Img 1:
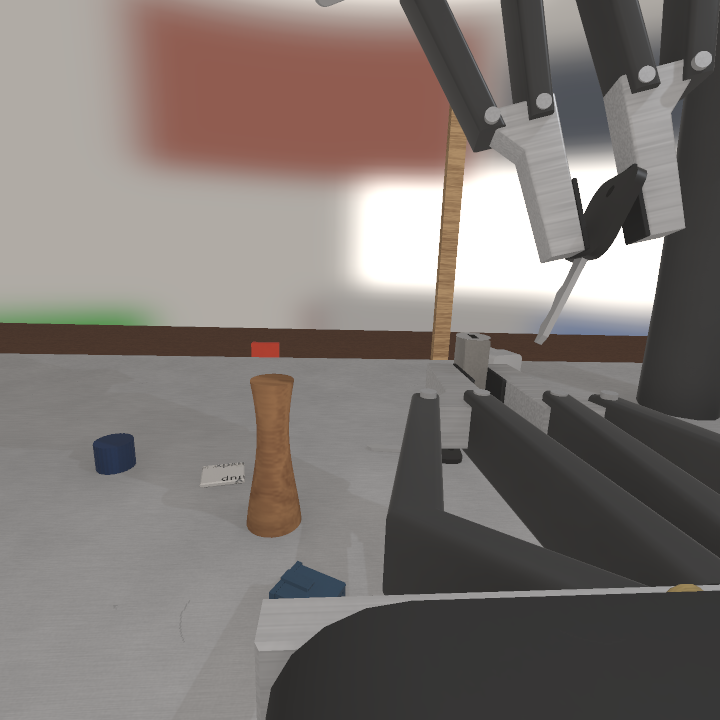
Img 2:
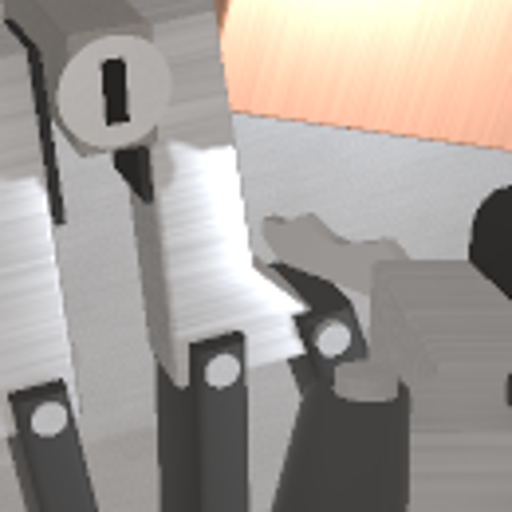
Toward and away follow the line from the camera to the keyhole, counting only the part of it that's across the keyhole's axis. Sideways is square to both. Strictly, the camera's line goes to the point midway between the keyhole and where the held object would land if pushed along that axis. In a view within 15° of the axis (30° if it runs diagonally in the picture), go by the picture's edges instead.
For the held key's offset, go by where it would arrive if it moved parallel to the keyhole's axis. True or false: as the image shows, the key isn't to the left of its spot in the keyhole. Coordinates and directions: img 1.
True
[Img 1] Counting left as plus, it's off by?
-21.7 mm
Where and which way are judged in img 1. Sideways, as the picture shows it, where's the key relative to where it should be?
Too far right
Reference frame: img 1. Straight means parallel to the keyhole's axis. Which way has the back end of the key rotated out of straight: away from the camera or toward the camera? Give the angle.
Away from the camera, 12°
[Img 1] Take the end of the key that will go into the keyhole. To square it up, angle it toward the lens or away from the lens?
Away from the lens
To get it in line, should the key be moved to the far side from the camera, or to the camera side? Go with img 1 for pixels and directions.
To the far side from the camera, 11.3 mm.
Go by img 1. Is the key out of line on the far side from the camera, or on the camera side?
On the camera side, 11.3 mm.
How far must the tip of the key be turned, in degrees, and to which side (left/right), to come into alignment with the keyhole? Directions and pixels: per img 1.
18 degrees, right
